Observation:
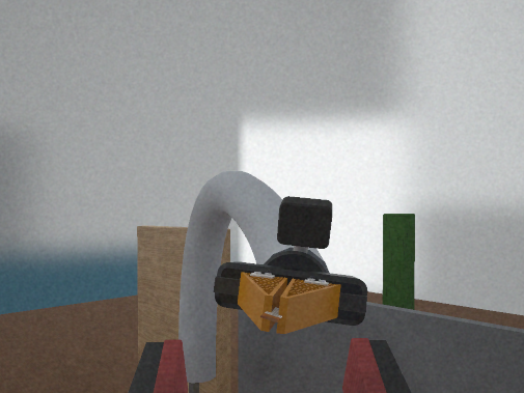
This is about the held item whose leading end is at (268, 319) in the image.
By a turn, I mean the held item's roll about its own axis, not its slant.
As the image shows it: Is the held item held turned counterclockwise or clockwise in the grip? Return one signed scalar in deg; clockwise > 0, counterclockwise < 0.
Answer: +9

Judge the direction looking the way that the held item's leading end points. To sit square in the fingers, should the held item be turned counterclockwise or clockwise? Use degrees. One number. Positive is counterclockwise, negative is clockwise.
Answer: -9
